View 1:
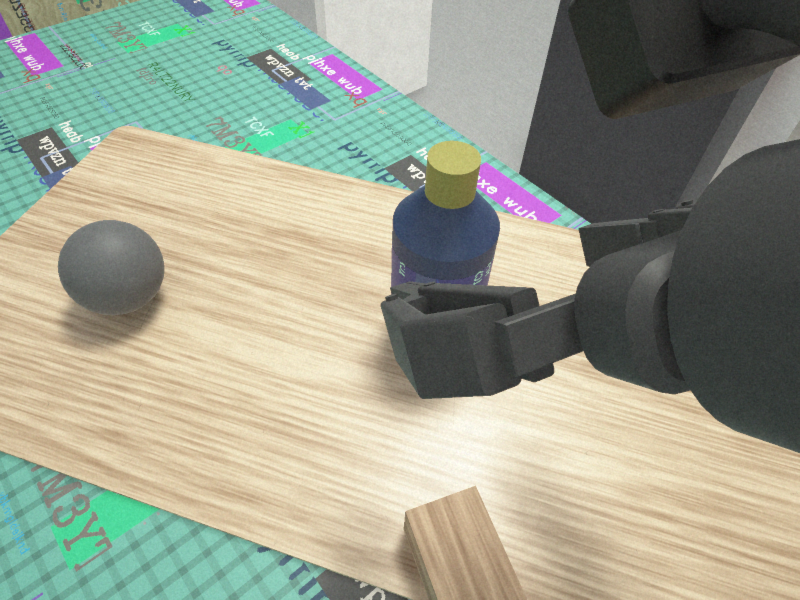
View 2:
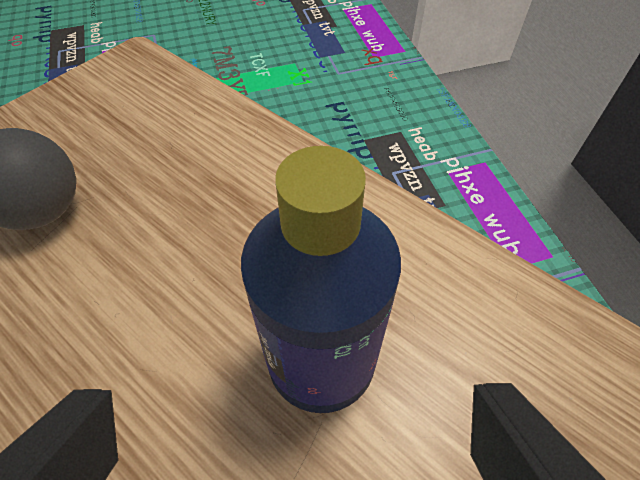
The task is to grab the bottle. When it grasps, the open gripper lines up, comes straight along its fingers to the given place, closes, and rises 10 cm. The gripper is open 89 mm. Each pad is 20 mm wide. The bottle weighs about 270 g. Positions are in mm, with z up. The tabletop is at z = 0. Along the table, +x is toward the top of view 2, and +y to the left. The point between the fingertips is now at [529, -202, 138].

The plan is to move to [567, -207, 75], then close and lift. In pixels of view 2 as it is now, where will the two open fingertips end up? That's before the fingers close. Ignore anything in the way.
[210, 364] and [427, 361]

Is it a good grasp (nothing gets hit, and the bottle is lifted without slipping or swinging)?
No
